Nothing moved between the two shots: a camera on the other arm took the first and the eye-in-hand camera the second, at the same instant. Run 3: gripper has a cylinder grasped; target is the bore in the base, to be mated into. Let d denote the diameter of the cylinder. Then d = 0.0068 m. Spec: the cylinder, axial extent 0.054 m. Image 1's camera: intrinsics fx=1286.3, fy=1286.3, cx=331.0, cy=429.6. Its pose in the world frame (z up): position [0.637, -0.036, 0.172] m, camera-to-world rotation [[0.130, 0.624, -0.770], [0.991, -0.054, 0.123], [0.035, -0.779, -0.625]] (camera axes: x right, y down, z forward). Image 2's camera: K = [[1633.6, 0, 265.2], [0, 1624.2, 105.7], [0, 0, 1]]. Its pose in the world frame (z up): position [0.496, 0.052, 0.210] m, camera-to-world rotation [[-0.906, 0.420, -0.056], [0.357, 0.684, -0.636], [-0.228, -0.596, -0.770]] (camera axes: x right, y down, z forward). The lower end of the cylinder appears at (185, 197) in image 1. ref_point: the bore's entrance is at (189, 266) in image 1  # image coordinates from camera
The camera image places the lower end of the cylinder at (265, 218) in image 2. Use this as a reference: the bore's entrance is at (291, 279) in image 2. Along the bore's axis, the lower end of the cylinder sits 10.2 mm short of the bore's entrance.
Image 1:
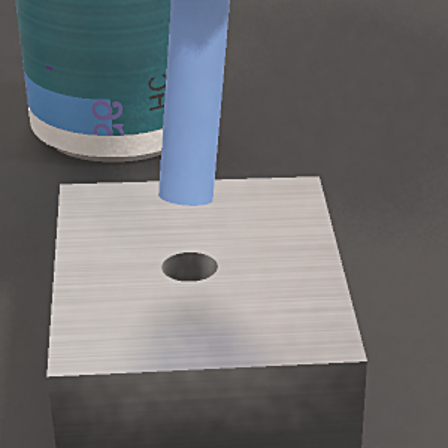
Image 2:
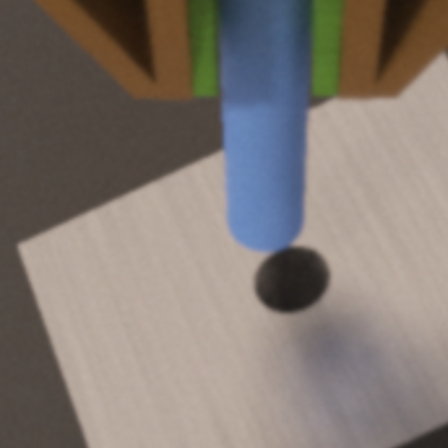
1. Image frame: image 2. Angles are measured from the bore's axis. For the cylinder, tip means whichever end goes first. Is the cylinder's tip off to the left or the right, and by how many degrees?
The left, 11.8°
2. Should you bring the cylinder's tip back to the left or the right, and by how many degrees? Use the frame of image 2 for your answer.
The right, 11.8°
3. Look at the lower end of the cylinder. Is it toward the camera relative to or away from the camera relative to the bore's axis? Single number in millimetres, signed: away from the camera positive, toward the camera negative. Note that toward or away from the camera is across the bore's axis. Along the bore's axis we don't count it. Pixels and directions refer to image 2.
0.1
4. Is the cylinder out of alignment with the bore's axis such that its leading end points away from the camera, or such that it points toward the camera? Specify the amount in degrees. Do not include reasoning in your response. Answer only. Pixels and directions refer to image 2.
away, 6.2 deg
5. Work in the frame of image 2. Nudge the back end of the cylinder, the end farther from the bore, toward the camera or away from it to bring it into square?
Away from it
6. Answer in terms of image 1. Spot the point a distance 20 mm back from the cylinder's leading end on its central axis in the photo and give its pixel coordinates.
(198, 34)
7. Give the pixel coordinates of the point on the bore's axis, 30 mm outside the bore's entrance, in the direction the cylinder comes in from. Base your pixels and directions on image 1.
(181, 44)
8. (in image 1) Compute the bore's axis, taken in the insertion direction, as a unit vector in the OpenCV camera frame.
[-0.04, 0.78, 0.63]
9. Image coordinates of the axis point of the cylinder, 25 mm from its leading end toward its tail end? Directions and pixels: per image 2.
(265, 44)
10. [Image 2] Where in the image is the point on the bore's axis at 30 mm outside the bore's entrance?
(209, 83)
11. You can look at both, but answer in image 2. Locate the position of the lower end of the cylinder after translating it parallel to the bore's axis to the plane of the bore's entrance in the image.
(290, 278)
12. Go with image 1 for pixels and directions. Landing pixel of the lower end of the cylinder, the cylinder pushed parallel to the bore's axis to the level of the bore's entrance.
(188, 266)
